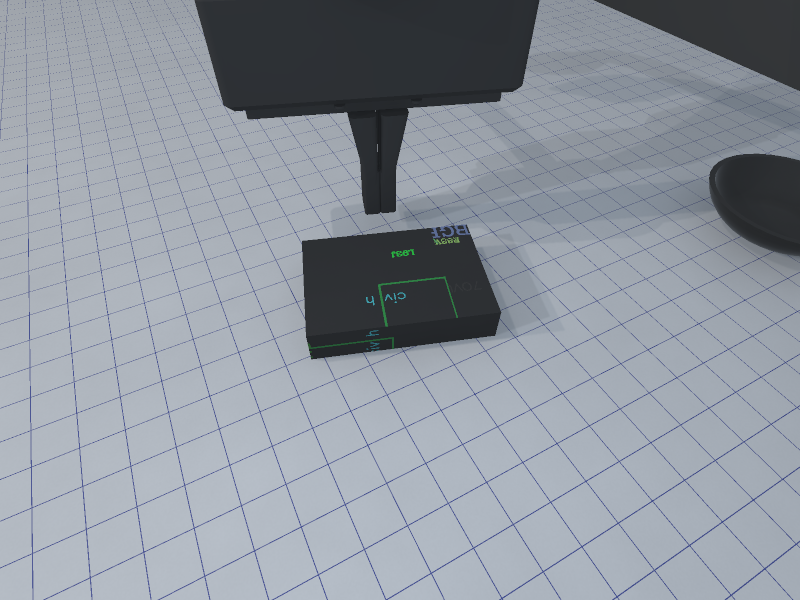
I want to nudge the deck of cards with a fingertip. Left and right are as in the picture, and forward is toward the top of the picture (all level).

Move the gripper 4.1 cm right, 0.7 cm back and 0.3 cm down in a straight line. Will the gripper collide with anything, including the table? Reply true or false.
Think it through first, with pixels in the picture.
Path of the gripper's tip: (378, 205) to (453, 217)
Height above the table: 1.2 cm to 0.9 cm
Nothing is in the way.
Answer: false
